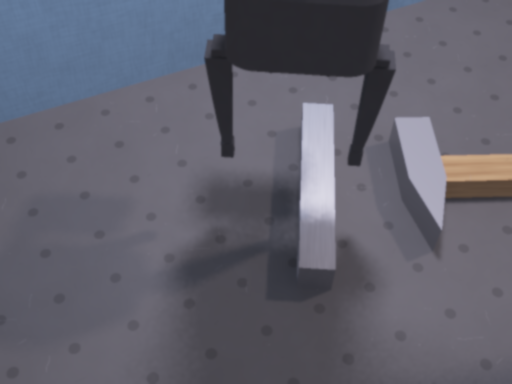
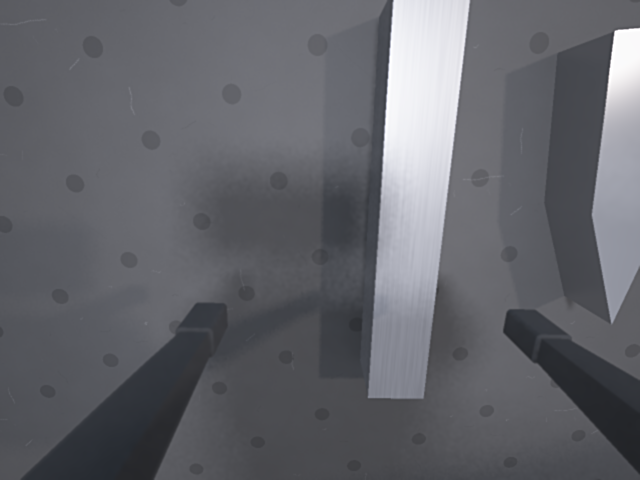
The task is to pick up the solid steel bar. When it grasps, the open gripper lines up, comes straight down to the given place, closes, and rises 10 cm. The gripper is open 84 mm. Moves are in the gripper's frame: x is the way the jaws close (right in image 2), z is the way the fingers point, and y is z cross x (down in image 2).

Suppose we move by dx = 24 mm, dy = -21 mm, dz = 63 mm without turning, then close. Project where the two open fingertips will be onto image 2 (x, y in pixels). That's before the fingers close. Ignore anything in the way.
[310, 209] and [489, 214]

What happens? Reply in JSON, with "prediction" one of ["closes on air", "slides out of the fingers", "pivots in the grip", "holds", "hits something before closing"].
{"prediction": "holds"}

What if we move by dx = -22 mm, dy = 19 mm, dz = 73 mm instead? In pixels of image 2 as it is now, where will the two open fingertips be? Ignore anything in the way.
[221, 280] and [383, 284]

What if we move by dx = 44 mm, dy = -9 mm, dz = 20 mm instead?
[367, 267] and [601, 273]

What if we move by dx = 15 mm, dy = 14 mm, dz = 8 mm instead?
[279, 344] and [527, 348]

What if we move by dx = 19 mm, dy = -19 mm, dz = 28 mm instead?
[296, 233] and [522, 239]

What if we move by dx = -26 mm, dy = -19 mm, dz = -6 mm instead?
[122, 260] and [433, 267]

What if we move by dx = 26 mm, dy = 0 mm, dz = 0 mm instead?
[315, 317] and [588, 322]

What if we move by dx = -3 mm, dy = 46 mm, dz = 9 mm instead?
[231, 417] and [460, 420]
